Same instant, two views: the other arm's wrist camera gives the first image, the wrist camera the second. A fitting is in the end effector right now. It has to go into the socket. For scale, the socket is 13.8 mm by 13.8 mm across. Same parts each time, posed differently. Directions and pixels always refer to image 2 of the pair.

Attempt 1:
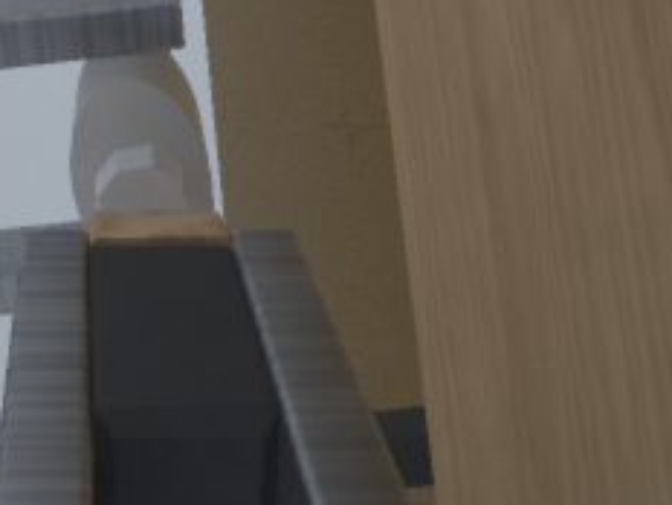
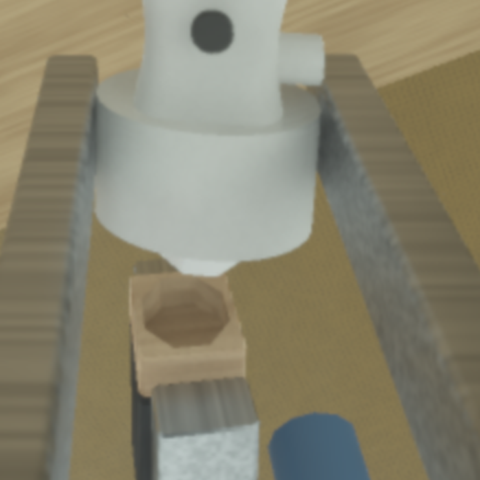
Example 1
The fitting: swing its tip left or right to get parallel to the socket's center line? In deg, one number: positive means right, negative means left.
2

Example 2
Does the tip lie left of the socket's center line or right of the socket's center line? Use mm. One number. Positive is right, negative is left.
2.4

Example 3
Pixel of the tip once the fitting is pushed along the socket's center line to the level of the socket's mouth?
[199, 312]

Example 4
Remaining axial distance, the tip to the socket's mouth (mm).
12.7 mm

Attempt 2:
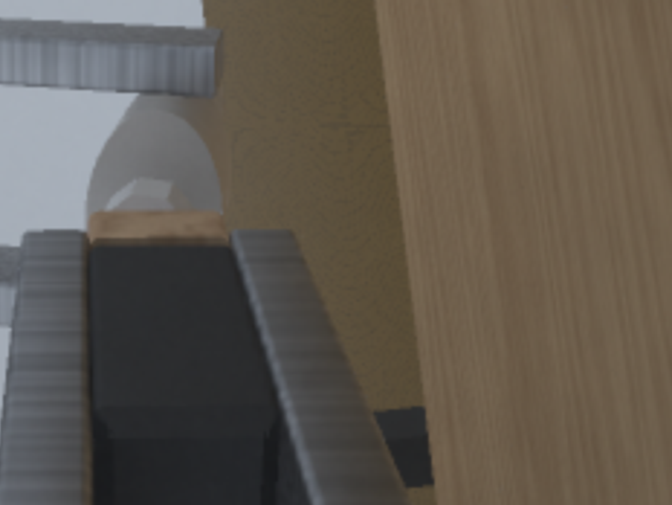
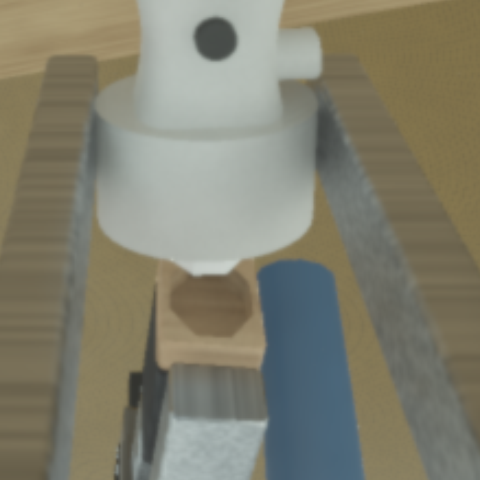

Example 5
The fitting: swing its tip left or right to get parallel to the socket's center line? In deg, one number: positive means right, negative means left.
-8

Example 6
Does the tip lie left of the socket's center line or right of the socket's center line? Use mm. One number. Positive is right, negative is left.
-2.5

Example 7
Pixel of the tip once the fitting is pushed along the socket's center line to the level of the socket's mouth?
[194, 295]

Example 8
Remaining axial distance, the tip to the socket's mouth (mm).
13.2 mm

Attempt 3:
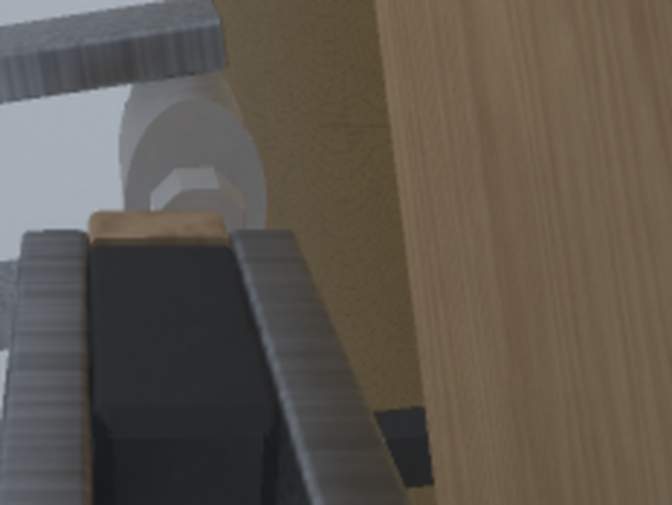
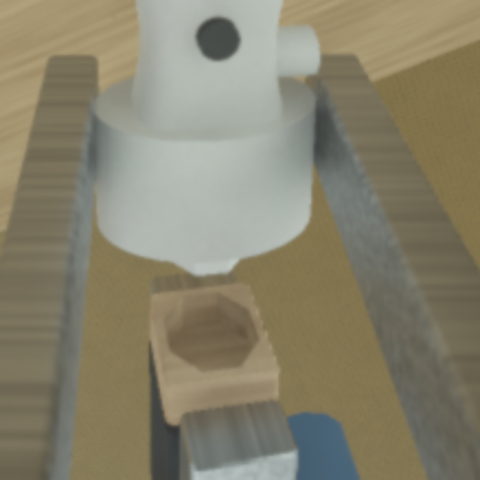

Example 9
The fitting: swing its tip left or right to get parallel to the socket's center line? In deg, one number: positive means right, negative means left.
0

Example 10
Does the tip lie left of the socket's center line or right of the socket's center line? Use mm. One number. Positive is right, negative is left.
-1.2

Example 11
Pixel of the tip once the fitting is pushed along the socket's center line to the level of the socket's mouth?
[203, 293]

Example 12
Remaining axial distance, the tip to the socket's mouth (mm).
9.4 mm

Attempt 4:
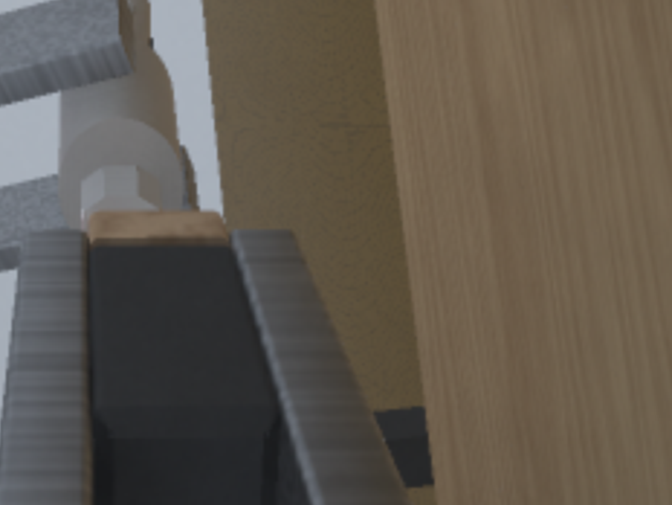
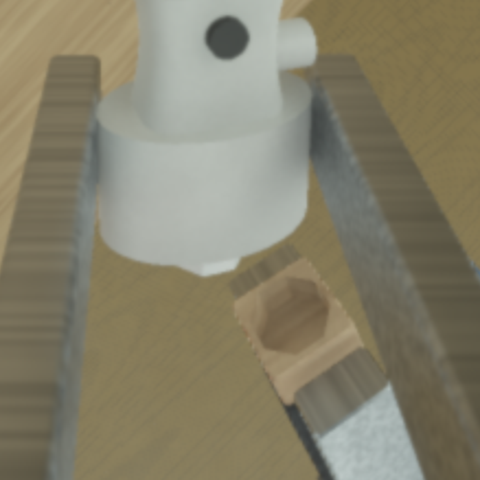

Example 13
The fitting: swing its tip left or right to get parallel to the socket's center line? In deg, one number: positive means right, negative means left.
23

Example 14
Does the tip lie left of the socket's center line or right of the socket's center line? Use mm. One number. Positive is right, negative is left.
-7.8

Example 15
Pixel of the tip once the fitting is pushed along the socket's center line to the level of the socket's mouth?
[259, 353]

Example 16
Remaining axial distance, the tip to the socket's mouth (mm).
27.7 mm
